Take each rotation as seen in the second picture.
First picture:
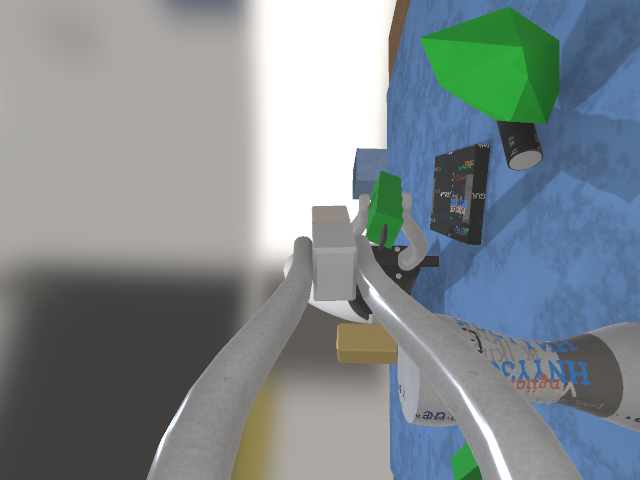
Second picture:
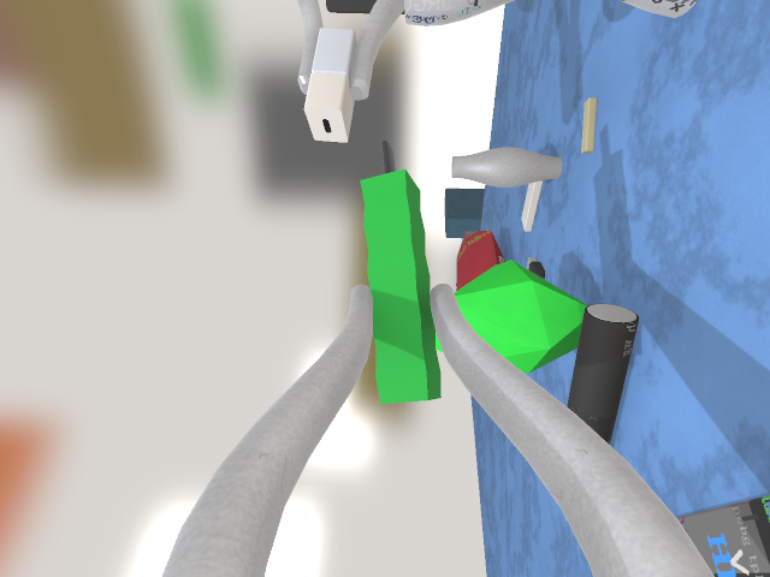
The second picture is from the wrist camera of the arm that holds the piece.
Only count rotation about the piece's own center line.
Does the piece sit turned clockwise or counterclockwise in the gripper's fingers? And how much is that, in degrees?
21 degrees counterclockwise
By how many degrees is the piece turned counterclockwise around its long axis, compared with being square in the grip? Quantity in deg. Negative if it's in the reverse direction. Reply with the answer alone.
+21
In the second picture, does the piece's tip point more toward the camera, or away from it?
Away
